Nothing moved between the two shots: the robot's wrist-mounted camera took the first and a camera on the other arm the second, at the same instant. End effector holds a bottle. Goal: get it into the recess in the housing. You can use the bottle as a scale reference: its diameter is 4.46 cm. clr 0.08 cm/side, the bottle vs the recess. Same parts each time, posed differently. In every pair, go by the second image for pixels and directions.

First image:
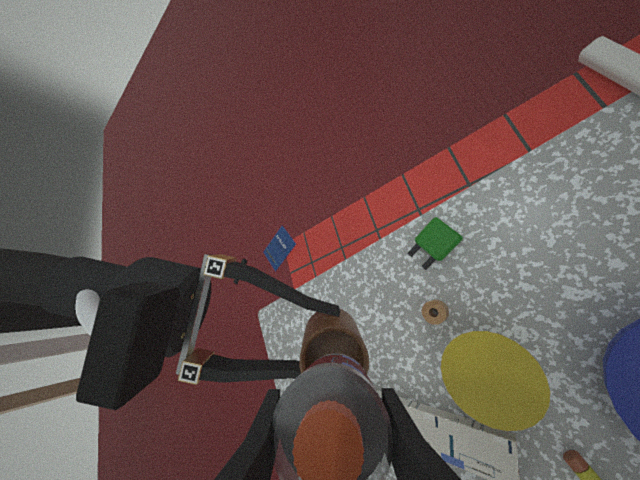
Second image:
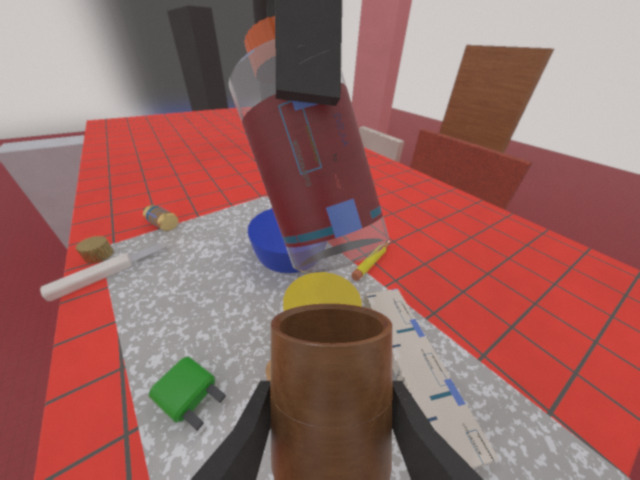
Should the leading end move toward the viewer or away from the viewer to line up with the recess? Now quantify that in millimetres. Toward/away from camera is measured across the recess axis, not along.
toward, 1 mm
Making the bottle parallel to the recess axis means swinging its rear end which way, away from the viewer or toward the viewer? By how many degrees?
away, 10°
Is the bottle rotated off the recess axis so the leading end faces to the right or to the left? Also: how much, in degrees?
right, 17°

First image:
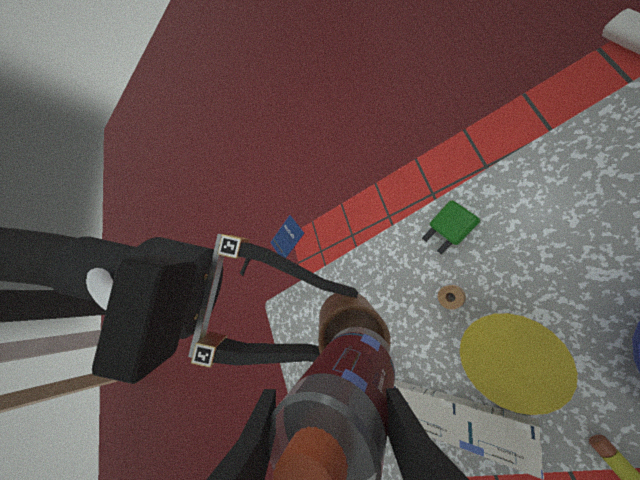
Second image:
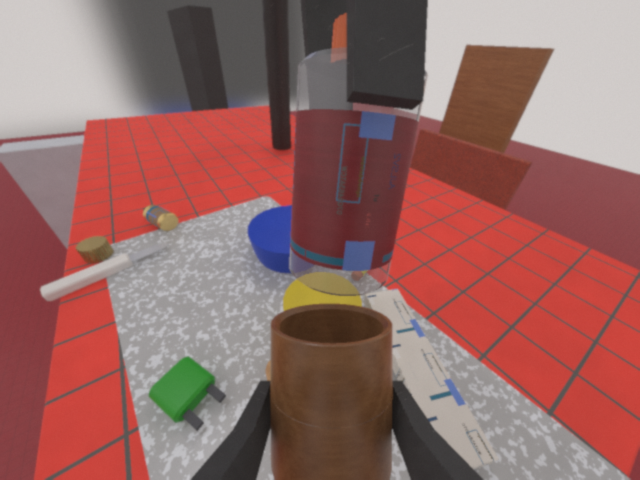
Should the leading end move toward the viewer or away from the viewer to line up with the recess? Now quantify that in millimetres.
toward, 2 mm
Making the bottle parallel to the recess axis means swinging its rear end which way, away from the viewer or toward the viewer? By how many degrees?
away, 19°
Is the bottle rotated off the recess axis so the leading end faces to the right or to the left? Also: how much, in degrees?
left, 6°

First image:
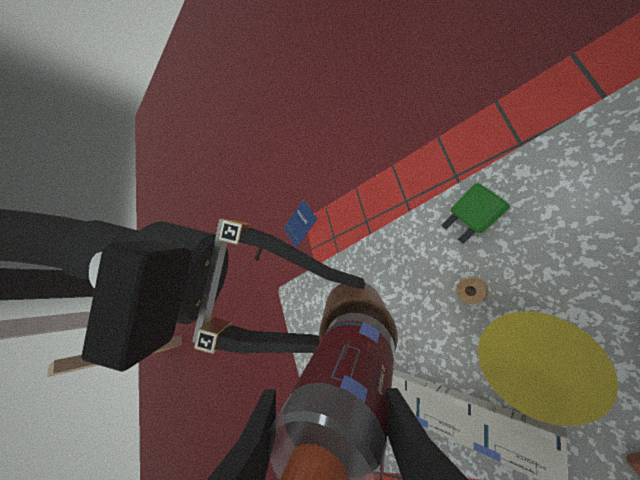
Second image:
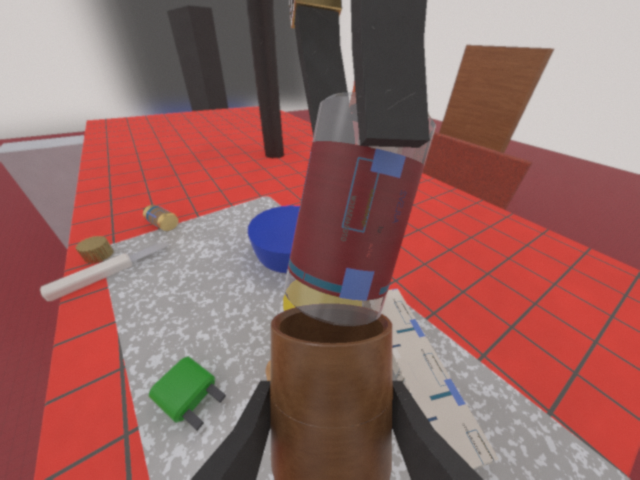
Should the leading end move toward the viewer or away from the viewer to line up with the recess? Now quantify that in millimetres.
toward, 1 mm
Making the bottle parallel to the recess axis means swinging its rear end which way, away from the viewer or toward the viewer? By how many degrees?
away, 11°
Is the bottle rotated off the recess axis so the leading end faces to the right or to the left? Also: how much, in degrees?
left, 12°

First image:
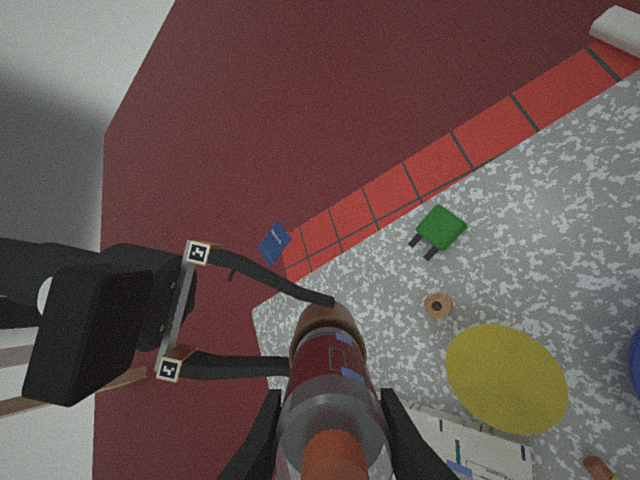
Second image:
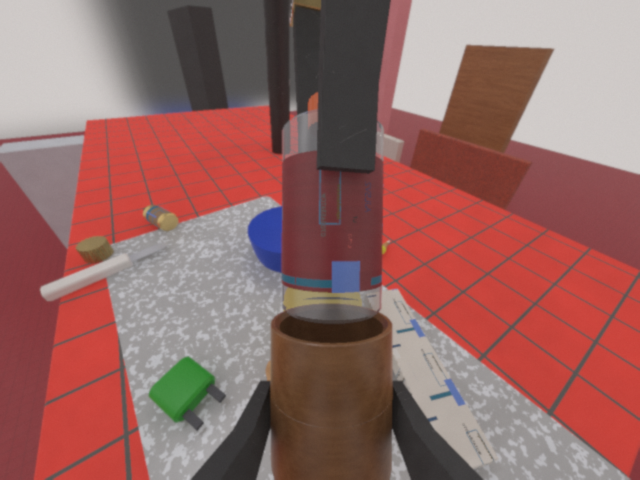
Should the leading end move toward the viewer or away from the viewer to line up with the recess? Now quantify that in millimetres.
0 mm
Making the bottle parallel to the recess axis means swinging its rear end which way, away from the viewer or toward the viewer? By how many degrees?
0°
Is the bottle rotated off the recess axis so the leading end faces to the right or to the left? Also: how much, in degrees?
left, 1°

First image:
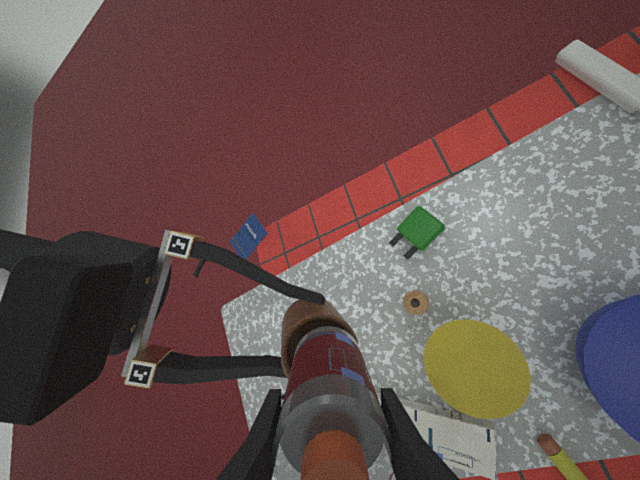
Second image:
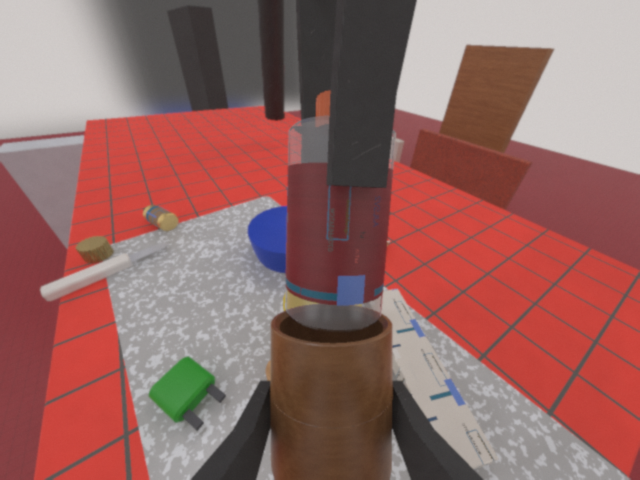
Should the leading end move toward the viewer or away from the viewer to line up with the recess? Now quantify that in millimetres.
toward, 5 mm
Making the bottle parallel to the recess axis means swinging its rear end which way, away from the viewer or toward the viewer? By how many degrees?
away, 8°
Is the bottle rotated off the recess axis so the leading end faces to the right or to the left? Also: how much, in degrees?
left, 3°

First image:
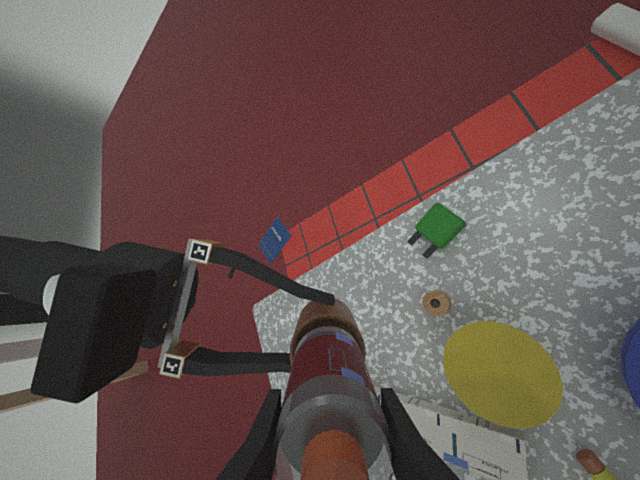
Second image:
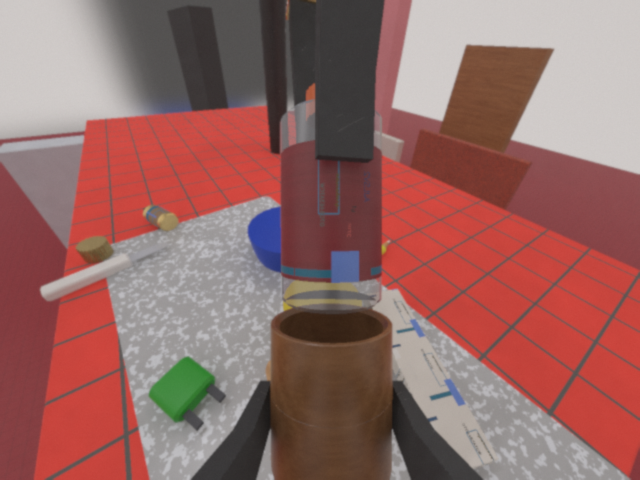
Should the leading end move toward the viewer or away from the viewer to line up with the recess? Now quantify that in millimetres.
0 mm
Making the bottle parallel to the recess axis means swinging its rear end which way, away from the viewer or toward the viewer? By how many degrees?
0°
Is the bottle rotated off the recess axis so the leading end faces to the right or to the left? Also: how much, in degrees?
0°
